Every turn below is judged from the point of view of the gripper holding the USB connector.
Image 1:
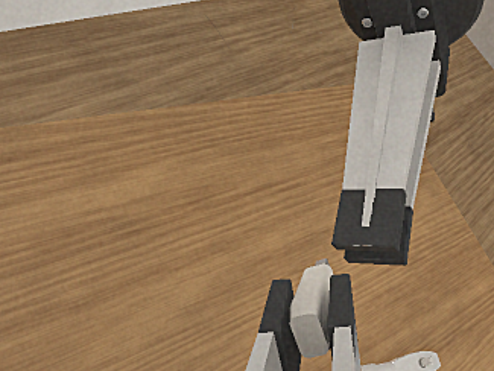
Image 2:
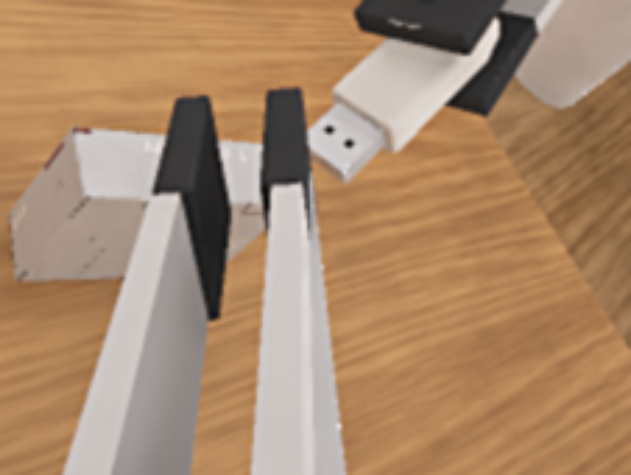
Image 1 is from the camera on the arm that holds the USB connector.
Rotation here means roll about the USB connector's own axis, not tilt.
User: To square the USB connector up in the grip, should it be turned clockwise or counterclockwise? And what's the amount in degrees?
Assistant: 11° clockwise
